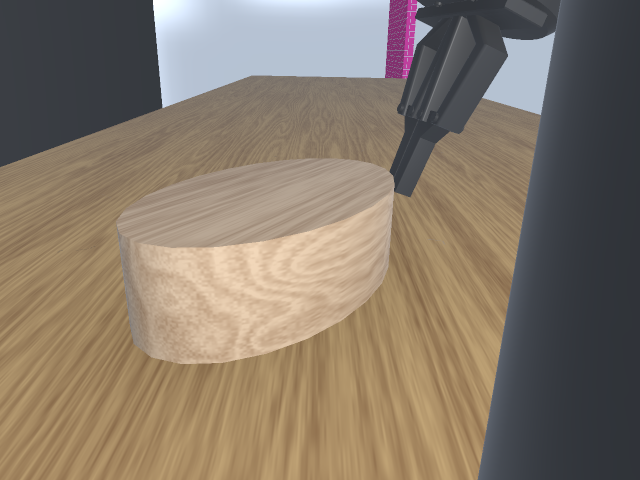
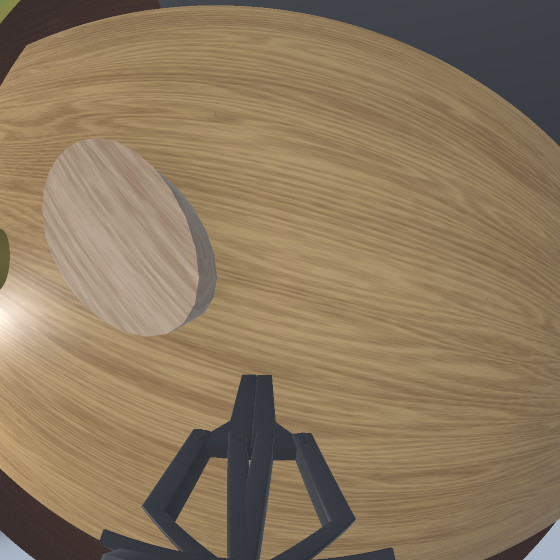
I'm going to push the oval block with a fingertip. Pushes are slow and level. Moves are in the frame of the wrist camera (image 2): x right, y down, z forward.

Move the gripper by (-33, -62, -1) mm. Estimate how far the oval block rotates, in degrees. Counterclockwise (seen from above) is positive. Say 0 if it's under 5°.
10
